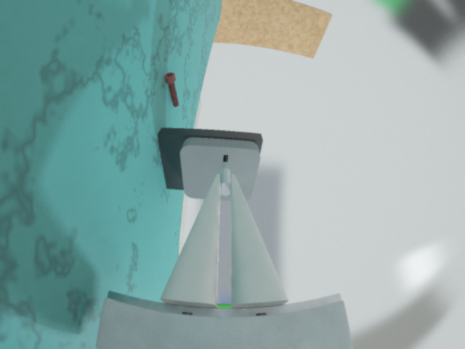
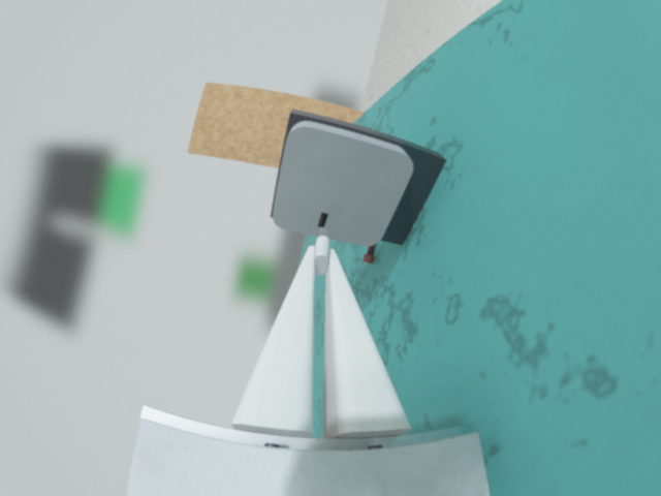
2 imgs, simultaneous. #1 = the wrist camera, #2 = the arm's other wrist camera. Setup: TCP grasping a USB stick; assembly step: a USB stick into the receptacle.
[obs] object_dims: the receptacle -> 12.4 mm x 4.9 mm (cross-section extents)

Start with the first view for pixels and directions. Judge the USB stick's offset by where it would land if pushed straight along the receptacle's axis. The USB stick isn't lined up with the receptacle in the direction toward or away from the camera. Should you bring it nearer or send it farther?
Farther
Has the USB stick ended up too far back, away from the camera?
No
